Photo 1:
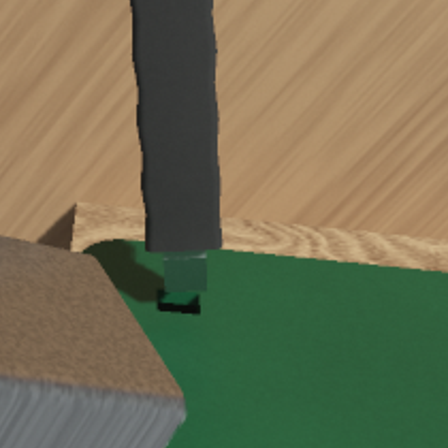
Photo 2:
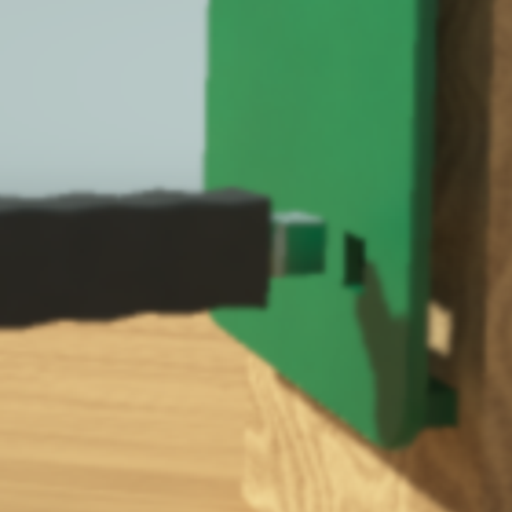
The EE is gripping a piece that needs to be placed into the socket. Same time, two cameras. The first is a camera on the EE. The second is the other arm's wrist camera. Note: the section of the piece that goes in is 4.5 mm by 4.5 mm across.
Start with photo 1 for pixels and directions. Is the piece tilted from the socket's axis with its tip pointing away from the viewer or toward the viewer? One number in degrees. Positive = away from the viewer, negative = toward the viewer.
2
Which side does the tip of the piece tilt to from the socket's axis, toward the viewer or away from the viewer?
away
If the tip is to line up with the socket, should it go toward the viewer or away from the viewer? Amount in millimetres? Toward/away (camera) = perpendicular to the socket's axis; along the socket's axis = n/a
away, 1.8 mm
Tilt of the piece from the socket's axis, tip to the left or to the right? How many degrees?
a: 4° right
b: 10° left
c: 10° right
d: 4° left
c
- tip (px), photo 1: (185, 281)
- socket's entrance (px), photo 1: (178, 301)
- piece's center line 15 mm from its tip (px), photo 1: (179, 154)
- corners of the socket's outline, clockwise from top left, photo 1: (156, 288), (199, 293), (200, 314), (156, 310)
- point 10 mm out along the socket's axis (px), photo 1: (189, 221)
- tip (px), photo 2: (313, 242)
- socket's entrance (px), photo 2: (353, 263)
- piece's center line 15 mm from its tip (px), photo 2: (152, 252)
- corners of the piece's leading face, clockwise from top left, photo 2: (301, 212), (328, 220), (325, 273), (299, 264)
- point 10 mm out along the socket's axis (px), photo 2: (243, 269)
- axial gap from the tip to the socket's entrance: 3.7 mm
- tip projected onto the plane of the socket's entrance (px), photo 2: (352, 240)
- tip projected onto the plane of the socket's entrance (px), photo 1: (181, 310)
